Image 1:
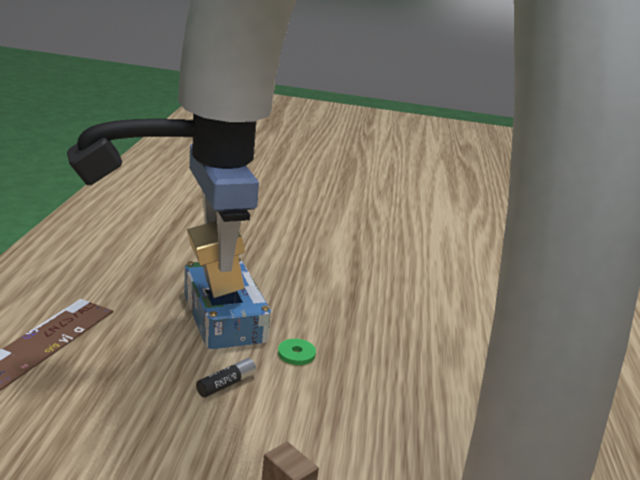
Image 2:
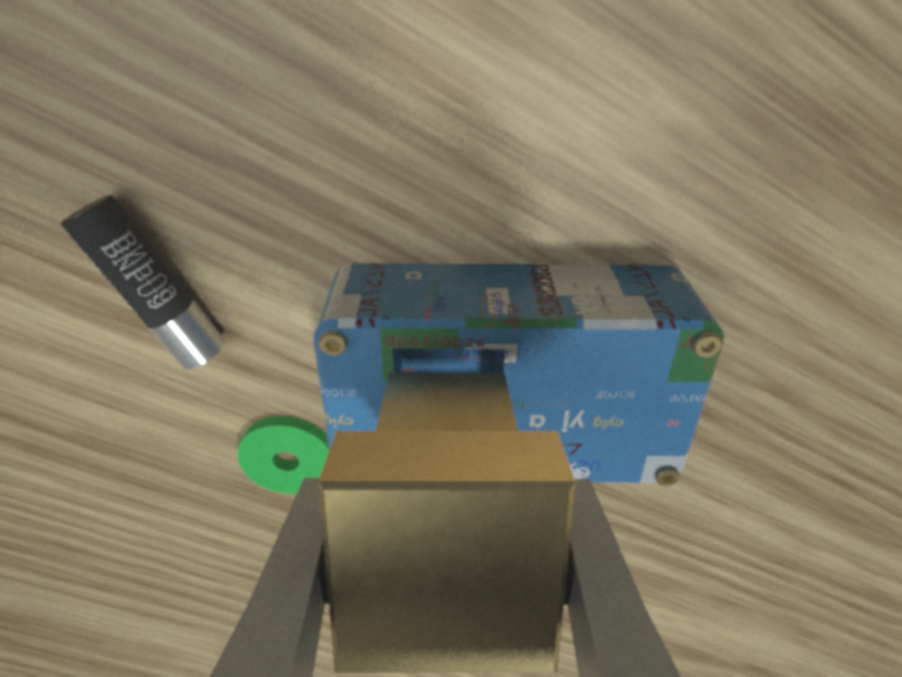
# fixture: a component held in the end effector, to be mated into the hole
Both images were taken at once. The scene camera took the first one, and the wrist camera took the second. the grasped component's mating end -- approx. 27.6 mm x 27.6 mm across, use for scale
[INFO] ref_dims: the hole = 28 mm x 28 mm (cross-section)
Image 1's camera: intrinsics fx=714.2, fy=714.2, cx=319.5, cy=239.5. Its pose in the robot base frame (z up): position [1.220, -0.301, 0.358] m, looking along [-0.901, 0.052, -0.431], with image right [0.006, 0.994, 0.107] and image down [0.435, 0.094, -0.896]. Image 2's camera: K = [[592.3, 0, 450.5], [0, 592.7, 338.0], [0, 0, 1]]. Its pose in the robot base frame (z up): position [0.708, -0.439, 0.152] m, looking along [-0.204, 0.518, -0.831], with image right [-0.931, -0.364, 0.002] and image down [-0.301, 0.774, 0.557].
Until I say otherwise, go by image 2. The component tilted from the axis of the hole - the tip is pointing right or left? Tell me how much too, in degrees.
0 deg

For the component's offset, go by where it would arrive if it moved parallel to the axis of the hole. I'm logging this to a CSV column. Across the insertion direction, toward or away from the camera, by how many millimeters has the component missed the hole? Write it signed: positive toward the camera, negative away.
-1.0

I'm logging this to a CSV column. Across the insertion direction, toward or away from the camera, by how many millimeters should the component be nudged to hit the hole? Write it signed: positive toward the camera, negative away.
1.0

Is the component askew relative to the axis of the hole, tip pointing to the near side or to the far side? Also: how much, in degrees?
14 deg to the far side

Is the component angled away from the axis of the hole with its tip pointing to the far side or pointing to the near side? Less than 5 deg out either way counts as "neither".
far side

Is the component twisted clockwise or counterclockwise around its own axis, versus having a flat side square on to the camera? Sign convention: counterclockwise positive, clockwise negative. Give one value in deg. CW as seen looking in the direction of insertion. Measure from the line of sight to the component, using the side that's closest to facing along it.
0

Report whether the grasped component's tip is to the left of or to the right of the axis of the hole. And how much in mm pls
0.4 mm left

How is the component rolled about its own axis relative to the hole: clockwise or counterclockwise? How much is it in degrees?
0 deg
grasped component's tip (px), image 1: (225, 286)
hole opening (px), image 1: (223, 296)
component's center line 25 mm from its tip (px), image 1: (220, 262)
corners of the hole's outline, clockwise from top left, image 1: (204, 289), (234, 286), (243, 302), (211, 305)
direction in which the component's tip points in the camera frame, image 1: [0.11, 0.86, 0.50]
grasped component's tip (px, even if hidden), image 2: (446, 422)
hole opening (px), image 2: (448, 392)
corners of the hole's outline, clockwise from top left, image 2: (392, 348), (505, 348), (499, 432), (397, 432)
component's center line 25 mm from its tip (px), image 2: (446, 479)
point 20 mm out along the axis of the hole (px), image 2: (448, 447)
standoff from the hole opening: 10.2 mm
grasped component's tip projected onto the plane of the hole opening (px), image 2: (446, 395)
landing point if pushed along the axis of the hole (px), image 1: (224, 296)

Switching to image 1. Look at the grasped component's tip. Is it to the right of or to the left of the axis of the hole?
right

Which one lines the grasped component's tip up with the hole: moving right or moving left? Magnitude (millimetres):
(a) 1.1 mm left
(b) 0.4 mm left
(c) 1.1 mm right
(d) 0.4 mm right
a
